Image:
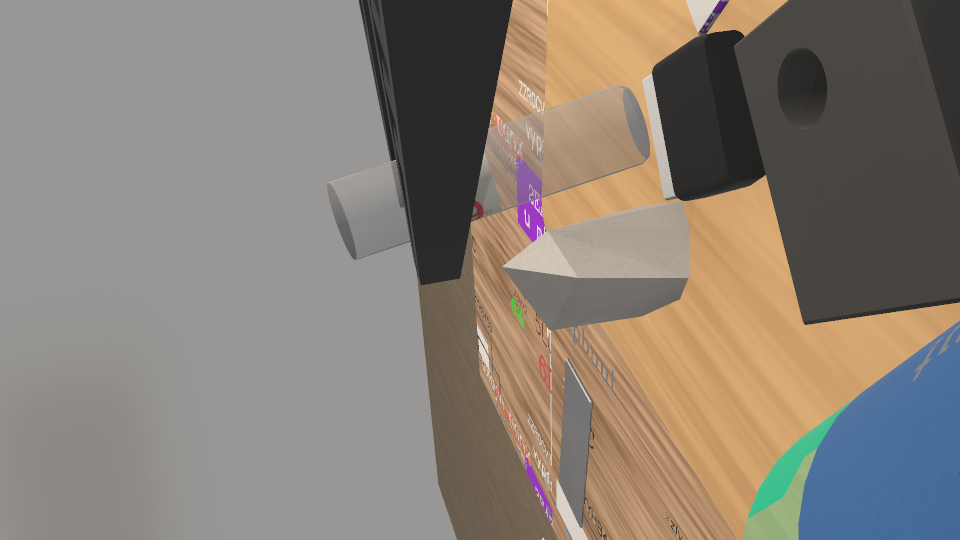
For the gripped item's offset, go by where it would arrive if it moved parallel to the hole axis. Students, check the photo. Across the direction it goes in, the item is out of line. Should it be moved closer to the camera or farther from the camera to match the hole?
Farther
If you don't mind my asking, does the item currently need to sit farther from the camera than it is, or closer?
farther
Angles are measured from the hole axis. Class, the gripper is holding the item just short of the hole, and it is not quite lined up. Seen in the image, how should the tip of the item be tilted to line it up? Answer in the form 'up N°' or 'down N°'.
down 10°
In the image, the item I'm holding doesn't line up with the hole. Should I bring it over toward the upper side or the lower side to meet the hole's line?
upper
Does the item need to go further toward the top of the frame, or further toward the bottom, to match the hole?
Further toward the top
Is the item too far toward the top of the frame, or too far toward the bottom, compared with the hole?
Too far toward the bottom
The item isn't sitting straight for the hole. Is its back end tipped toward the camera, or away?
Away
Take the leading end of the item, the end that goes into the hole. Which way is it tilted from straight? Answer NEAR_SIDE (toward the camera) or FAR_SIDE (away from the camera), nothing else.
NEAR_SIDE
